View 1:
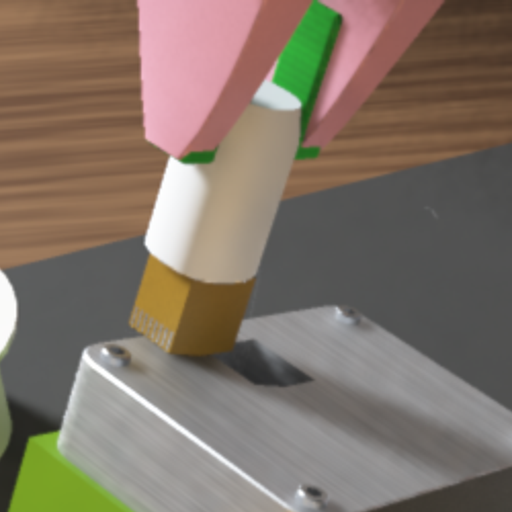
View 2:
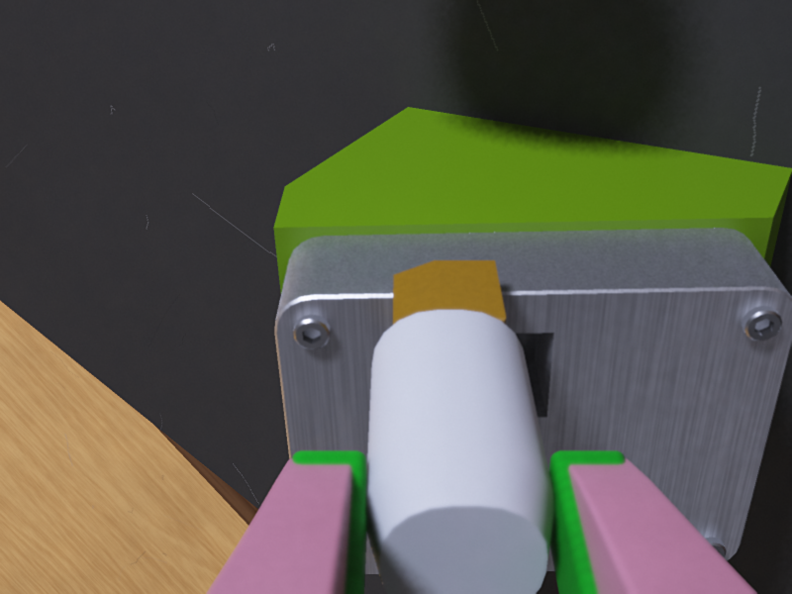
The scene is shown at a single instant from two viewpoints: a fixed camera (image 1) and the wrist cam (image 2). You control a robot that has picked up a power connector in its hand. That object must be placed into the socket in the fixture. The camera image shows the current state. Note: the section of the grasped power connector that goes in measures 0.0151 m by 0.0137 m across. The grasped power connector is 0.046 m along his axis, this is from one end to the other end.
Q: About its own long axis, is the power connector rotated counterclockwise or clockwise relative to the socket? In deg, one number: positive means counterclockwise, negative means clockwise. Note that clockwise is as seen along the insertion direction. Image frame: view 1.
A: -1

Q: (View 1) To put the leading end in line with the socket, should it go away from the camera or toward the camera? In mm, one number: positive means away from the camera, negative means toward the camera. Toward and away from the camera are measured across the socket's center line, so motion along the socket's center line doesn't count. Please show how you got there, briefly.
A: View 1: leading end at (176, 335), socket at (259, 364)
View 2: leading end at (442, 306), socket at (502, 377)
Let g be the gap along the axis, d the offset away from view 1's camera, and s the offset to the right in view 1
s ≈ -15.4 mm
In view 1 it looks 0.1 mm out along the axis: 0.92 g + 0.4 d + 0.01 s = 0.1
In view 2 it looks -6.6 mm across the axis (right is positive): 0.9 d + 0.45 s = -6.6
Solving: g = 0.1 mm, d = 0.4 mm
Final answer: -0.4

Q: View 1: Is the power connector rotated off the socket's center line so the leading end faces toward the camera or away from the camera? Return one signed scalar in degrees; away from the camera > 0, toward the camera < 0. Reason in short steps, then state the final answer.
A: Leading end at (176, 335)
30 mm back along its center line: (225, 179)
If it were straight, that would be at (225, 179)
The difference has a component of 0.0 px away from the camera
At about 1.91 px/mm, that's 0.0 / 1.91 = 0.0 mm
Its tail end leans asin(0.0 / 30) = 0° that way
Final answer: 0
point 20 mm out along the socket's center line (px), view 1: (293, 263)
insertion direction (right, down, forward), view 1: [-0.31, 0.84, 0.45]
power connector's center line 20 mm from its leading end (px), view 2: (449, 395)
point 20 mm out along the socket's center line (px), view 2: (518, 471)
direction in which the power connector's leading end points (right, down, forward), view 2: [0.00, -0.52, 0.85]
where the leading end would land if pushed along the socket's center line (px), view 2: (442, 306)
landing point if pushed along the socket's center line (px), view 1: (176, 336)

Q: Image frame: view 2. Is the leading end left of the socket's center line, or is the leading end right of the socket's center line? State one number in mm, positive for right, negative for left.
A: -7.2

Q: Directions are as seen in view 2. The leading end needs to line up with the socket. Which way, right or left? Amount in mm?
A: right, 7.2 mm
